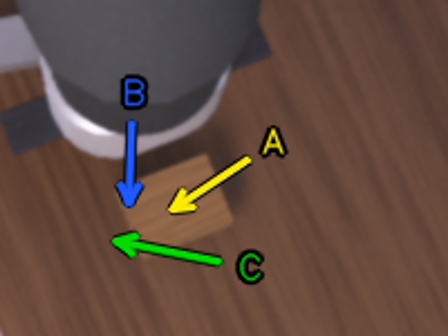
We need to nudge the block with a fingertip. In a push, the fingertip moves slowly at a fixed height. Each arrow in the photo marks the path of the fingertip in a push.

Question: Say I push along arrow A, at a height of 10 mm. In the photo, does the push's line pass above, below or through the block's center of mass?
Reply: Through it

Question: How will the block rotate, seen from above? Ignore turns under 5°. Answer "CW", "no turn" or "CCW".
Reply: no turn
